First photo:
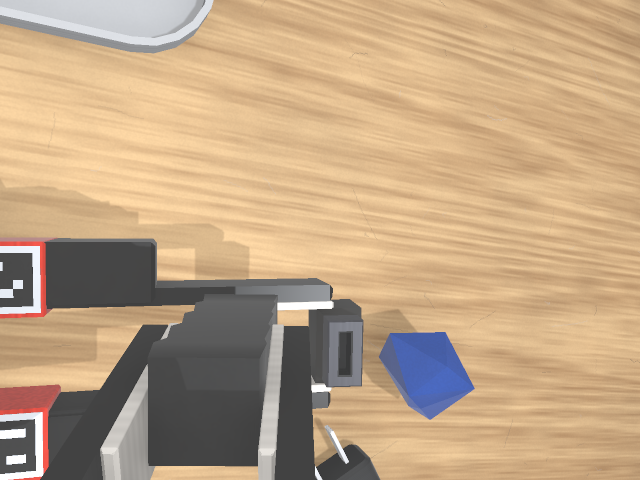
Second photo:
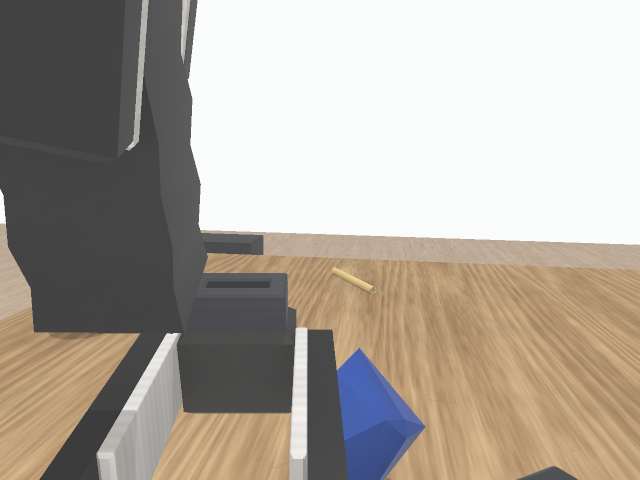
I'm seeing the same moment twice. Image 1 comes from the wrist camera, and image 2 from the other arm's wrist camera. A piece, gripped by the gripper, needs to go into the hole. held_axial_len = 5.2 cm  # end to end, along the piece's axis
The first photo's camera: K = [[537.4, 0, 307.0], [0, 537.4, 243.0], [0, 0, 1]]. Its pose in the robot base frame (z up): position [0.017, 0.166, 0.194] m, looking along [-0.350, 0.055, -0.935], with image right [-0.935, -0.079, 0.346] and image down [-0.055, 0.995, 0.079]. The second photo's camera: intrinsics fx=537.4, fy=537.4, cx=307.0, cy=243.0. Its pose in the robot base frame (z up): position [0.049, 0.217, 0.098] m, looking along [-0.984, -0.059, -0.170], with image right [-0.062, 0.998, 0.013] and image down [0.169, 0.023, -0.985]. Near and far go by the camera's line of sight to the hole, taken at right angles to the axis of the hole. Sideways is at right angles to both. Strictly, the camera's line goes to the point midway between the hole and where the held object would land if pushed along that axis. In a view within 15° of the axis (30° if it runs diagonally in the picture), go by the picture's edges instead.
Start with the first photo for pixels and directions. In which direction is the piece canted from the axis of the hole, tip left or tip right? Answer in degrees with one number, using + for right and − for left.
+7
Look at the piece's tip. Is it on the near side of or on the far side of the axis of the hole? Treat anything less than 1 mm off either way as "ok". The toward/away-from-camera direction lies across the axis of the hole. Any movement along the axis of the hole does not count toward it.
Near side
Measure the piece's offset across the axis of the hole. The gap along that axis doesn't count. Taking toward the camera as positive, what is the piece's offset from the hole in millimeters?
19.6 mm
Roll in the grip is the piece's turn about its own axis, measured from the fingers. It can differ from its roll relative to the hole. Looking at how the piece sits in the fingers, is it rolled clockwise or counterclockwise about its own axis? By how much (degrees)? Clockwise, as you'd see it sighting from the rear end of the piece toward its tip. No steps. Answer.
0°
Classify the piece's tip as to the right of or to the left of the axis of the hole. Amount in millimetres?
18.2 mm left
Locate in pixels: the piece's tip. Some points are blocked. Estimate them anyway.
(243, 324)
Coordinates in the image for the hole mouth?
(345, 354)
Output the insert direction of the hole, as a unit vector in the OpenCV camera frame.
[-0.14, -0.07, 0.99]
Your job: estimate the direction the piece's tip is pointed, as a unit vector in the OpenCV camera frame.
[-0.02, -0.07, 1.00]
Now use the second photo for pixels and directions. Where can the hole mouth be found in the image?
(237, 283)
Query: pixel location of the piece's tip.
(137, 329)
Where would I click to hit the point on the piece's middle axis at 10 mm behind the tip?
(124, 259)
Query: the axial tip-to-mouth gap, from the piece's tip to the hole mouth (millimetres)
6.0
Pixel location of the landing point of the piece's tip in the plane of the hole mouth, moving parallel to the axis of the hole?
(143, 369)
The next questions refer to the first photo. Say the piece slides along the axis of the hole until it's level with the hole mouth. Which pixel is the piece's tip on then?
(243, 319)
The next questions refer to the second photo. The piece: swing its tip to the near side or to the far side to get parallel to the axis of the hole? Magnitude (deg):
7° to the near side
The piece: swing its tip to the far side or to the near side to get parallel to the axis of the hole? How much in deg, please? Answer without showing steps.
7° to the near side
